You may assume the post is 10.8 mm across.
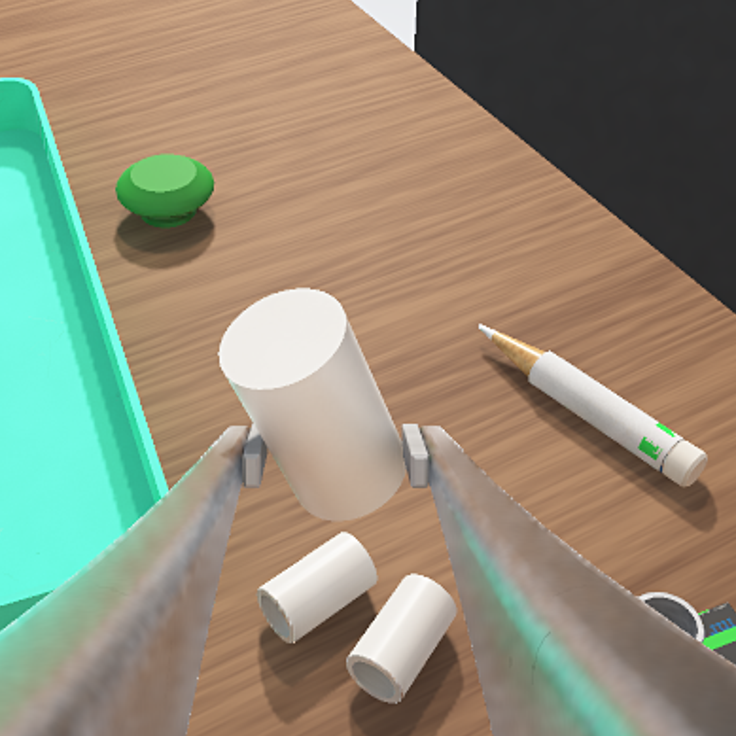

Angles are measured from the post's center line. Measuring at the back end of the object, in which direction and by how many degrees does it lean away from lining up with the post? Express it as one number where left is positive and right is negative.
+17°
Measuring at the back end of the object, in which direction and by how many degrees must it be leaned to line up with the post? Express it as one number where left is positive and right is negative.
-17°
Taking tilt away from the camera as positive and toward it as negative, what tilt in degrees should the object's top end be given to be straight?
+7°
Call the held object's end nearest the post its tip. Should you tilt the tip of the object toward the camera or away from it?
toward
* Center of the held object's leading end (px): [350, 471]
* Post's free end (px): [665, 624]
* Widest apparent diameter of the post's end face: 82 px
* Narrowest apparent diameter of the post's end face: 62 px
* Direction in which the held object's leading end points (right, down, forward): [0.31, 0.69, 0.66]
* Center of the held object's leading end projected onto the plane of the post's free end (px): [348, 550]
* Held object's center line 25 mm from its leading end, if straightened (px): [352, 341]
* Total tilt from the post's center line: 18°
